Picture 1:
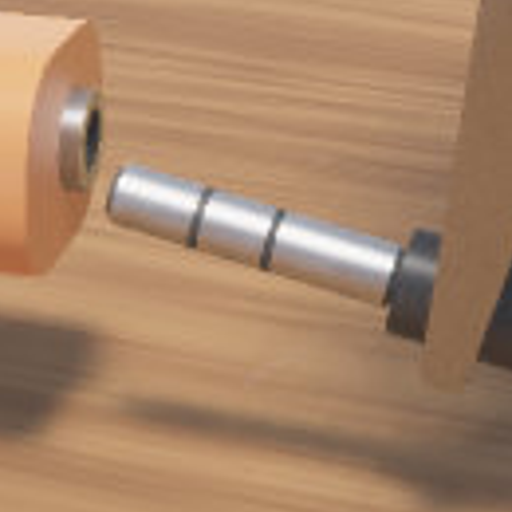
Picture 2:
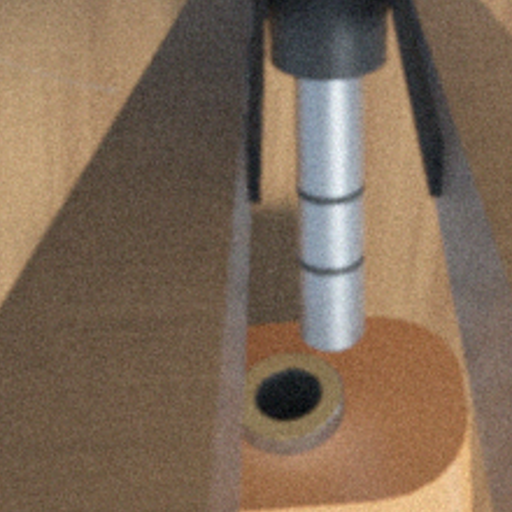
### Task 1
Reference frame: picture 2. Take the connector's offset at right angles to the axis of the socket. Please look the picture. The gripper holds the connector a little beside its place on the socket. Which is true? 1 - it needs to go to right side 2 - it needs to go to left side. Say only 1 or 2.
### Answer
2

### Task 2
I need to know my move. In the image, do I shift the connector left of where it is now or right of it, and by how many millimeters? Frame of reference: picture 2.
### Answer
Left of it, 5 mm

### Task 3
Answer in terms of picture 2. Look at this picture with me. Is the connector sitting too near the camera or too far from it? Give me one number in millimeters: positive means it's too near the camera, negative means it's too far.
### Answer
-3 mm

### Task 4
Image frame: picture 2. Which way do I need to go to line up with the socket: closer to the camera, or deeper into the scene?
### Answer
Closer to the camera.

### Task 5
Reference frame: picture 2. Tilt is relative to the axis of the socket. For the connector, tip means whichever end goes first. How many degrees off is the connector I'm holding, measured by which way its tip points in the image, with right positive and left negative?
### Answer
-5°

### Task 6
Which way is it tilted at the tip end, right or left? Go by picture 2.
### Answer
left

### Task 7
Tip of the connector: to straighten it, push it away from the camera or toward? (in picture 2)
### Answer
Away
